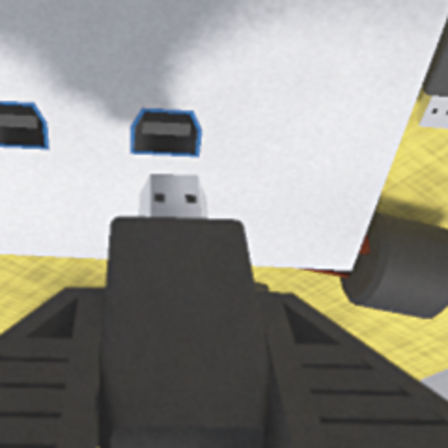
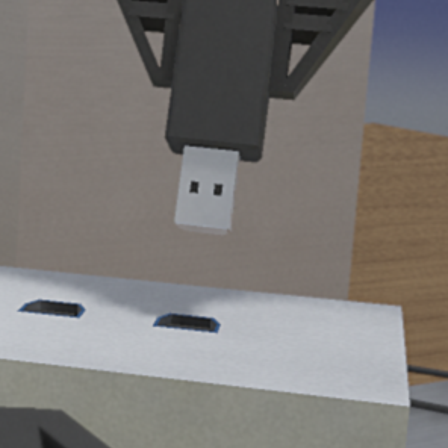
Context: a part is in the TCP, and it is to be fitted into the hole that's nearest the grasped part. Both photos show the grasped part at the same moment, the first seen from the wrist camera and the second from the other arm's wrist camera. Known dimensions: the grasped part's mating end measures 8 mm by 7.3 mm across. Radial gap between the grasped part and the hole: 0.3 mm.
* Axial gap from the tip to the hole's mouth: 13.8 mm

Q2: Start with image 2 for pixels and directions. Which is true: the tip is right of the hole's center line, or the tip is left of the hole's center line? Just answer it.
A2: Right

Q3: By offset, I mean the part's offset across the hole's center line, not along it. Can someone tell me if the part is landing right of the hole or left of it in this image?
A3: It's landing right of it.

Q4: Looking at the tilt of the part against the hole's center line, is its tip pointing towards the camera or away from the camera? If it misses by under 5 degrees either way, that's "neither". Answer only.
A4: Towards

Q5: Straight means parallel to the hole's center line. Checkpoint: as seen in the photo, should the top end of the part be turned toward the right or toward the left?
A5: left
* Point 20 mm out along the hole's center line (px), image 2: (197, 191)
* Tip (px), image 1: (172, 199)
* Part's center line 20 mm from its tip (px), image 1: (177, 305)
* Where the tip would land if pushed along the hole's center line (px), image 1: (174, 118)
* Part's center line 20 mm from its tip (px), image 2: (219, 100)
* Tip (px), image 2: (203, 229)
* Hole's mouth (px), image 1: (166, 133)
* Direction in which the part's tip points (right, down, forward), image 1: [-0.02, -0.50, 0.87]
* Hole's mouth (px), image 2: (188, 322)

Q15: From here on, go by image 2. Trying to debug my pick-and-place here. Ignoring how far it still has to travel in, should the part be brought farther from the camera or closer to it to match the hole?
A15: Closer
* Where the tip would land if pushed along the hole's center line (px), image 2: (196, 318)
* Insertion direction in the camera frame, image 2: [-0.04, 0.98, 0.18]

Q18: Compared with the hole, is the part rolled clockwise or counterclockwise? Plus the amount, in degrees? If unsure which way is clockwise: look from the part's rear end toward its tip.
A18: 0.0 degrees
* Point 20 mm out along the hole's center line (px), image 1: (162, 255)
